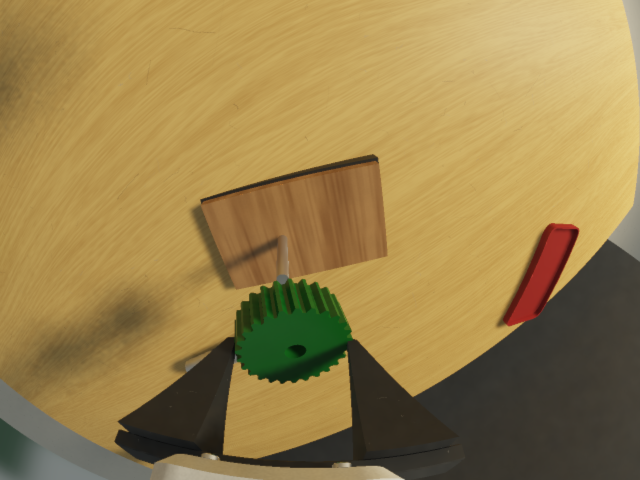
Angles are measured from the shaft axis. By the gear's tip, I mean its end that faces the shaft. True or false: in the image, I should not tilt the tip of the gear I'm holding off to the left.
True

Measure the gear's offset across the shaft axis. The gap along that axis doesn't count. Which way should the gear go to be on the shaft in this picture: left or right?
left
